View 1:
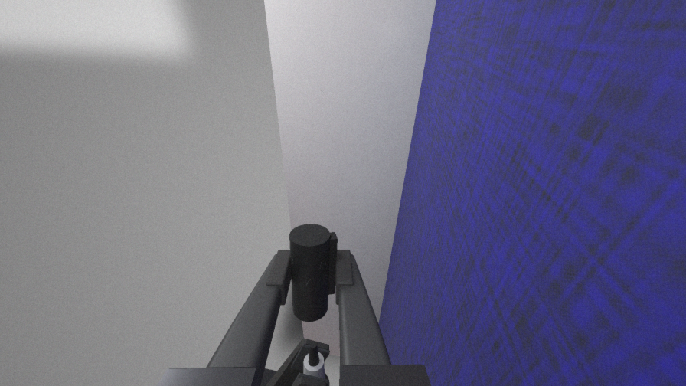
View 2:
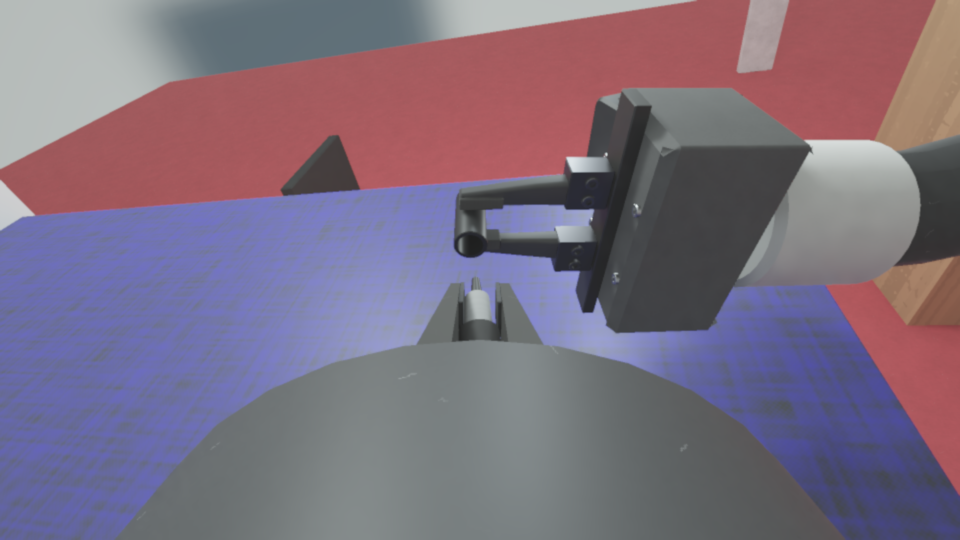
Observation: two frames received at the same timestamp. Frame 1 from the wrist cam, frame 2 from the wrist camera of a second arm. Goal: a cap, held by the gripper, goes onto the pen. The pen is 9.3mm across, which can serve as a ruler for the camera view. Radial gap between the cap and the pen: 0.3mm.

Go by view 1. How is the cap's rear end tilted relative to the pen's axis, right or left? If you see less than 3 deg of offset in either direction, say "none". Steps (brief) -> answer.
Leading end at x=310, y=307
30 mm back along its center line: x=310, y=240
If it were straight, that would be at x=308, y=238
The difference has a component of 1.4 px right
At about 3.05 px/mm, that's 1.4 / 3.05 = 0.5 mm
Its rear end leans asin(0.5 / 30) = 1° that way, so its leading end points left
=> none

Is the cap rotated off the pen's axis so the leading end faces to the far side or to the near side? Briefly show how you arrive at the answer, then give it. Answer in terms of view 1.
If it were straight, the cap would be seen about 44° from end-on
It's seen about 42° from end-on
Its rear end leans 44 - 42 = 2° to the near side, so its leading end points to the far side
=> Far side

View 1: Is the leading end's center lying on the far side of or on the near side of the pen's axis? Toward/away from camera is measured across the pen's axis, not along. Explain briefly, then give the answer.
View 1: leading end at x=310, y=307, pen at x=313, y=344
View 2: leading end at x=470, y=245, pen at x=475, y=279
Let g be the gap along the axis, d the offset away from view 1's camera, and s the offset to the right in view 1
s ≈ -0.7 mm
In view 1 it looks 12.1 mm out along the axis: 0.61 g + 0.79 d = 12.1
In view 2 it looks -1.2 mm across the axis (right is positive): -0.99 d - 0.16 s = -1.2
Solving: g = 18.1 mm, d = 1.3 mm
=> Far side
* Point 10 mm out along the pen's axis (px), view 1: x=313, y=326
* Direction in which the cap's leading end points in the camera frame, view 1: [-0.05, 0.92, 0.40]
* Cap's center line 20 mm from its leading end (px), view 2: x=470, y=216
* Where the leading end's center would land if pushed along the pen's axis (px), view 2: x=472, y=277
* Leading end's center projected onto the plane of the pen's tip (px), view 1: x=311, y=341

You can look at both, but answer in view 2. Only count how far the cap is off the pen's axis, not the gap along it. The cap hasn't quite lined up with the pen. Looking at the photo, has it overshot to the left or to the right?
It has overshot to the left.

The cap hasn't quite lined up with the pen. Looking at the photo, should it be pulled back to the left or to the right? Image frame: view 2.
It should be pulled back to the right.

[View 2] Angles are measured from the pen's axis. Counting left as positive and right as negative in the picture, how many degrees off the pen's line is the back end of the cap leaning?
-2°

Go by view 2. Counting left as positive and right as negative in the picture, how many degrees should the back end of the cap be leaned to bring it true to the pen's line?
2°
